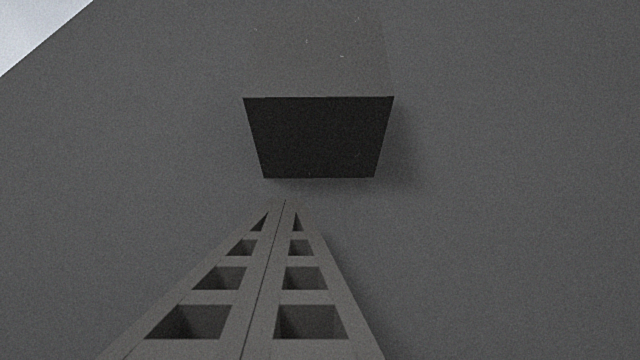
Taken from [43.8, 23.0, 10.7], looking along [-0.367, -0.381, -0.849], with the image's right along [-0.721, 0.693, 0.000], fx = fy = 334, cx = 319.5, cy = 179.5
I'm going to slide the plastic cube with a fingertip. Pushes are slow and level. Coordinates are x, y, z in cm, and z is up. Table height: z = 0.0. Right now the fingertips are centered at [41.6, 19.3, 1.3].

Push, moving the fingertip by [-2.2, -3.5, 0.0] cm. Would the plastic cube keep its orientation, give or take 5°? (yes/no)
no
